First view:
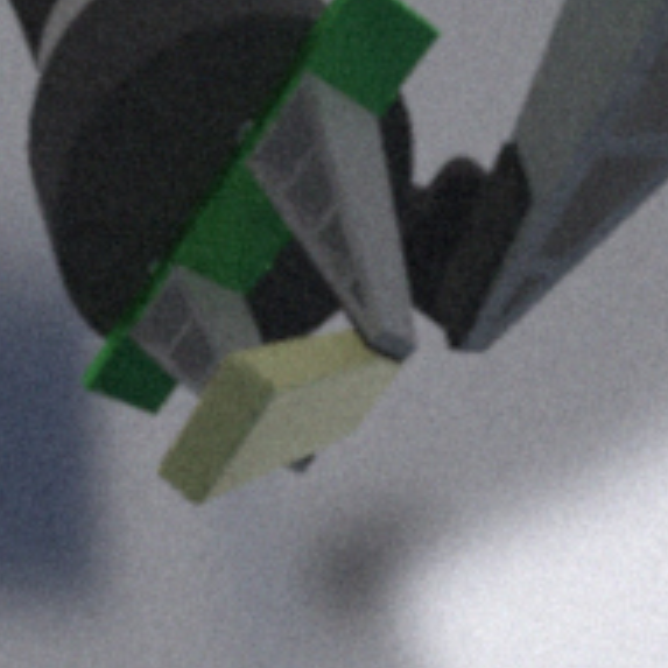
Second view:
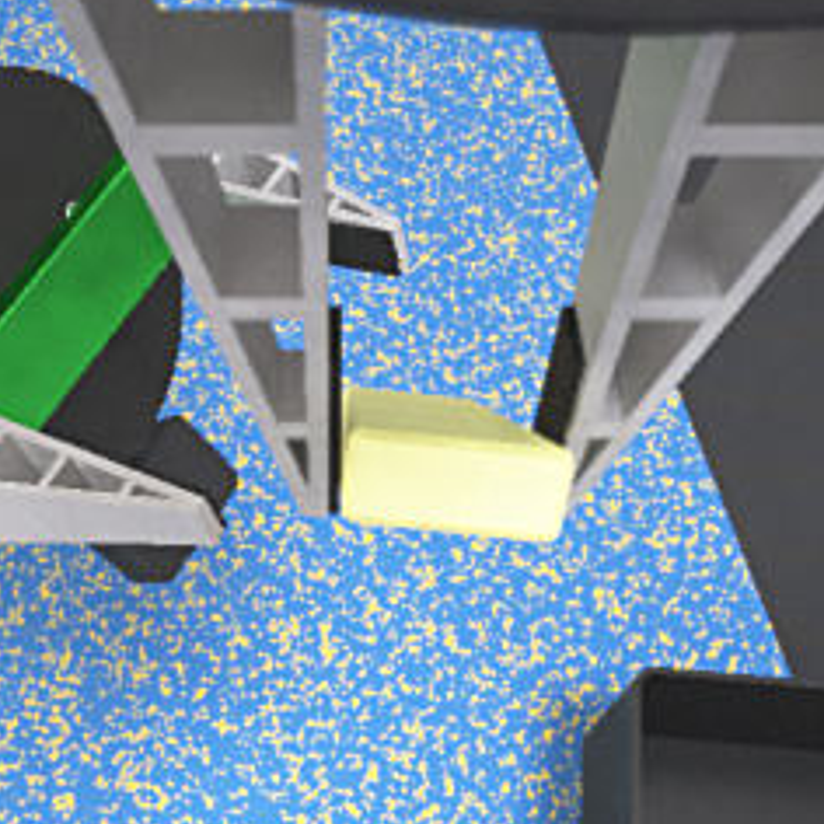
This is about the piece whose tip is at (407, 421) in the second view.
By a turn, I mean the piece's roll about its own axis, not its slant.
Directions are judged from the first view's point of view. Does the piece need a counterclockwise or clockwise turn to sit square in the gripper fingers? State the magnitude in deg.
Clockwise, 6°
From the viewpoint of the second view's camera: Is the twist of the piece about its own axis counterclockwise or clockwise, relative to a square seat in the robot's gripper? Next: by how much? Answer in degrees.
Clockwise, 6°
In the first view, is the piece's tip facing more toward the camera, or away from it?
Toward
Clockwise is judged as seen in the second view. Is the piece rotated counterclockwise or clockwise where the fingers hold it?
Clockwise
